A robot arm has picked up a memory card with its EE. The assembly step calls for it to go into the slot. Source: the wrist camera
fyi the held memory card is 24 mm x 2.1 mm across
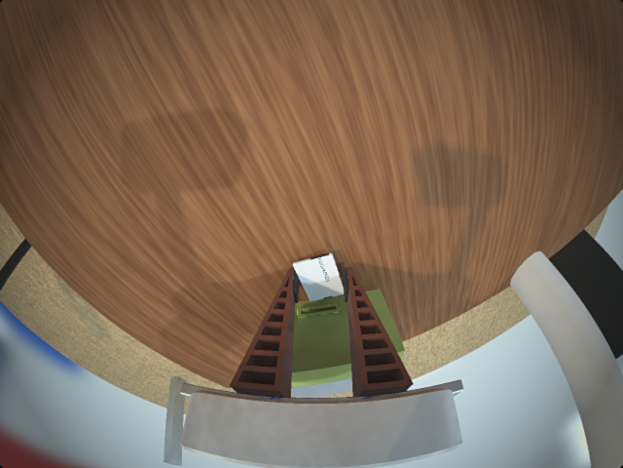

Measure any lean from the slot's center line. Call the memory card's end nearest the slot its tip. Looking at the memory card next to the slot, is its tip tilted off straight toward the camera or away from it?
Its tip is tilted off toward the camera.

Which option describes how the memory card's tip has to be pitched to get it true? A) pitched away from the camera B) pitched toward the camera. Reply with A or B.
A

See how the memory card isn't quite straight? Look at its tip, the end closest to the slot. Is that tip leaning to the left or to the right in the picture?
Right

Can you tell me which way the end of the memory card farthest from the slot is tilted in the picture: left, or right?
Left

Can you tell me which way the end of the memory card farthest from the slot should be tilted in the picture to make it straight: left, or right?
Right

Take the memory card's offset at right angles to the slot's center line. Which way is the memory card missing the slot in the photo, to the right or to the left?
It's missing it to the right.

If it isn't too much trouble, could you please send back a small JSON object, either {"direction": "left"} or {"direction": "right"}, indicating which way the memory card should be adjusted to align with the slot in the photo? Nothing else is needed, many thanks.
{"direction": "left"}

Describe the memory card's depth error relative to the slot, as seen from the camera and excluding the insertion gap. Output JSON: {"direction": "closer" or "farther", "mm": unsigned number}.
{"direction": "farther", "mm": 1.7}

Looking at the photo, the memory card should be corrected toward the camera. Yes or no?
Yes

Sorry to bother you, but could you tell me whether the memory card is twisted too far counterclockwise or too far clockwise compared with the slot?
Clockwise

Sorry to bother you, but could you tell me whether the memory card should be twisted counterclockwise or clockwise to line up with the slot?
Counterclockwise
